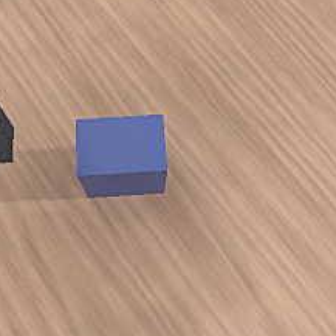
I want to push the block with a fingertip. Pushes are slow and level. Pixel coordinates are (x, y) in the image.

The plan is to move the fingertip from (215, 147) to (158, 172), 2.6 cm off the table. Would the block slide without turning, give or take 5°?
No
